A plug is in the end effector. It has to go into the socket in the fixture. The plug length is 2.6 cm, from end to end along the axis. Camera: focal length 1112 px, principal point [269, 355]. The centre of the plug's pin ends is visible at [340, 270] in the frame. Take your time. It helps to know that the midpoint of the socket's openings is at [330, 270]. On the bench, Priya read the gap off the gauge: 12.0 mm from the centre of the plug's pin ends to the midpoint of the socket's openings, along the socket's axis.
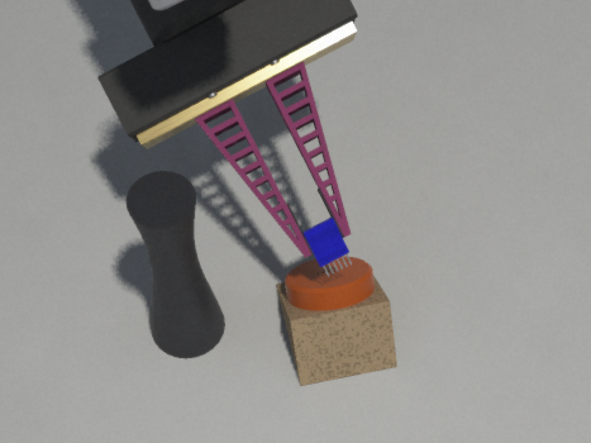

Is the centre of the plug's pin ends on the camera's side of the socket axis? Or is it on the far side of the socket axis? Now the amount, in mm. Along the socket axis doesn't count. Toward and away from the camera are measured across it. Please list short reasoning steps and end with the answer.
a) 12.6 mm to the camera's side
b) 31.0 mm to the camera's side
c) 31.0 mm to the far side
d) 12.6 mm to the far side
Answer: Leading end at [340, 270], socket at [330, 270]
Gap along the axis ≈ 12.0 mm
Pushed straight in, it lands at [342, 291]
Its miss has a component of 22.6 px towards the camera
Scale that way ≈ 0.73 px/mm
Offset = 22.6 / 0.73 = 31.0 mm
Final answer: b
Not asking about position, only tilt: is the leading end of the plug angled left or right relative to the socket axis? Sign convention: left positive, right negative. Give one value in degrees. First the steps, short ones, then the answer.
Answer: Leading end at [340, 270]
20 mm back along its center line: [323, 235]
If it were straight, that would be at [335, 232]
The difference has a component of 12.4 px left
At about 2.03 px/mm, that's 12.4 / 2.03 = 6.1 mm
Its rear end leans asin(6.1 / 20) = 18° that way, so its leading end points right
Final answer: -18
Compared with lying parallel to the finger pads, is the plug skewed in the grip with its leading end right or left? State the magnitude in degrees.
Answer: 0°
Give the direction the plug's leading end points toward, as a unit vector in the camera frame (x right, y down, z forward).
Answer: [0.44, 0.83, 0.34]
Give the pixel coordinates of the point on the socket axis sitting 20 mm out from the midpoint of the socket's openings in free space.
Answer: [325, 235]
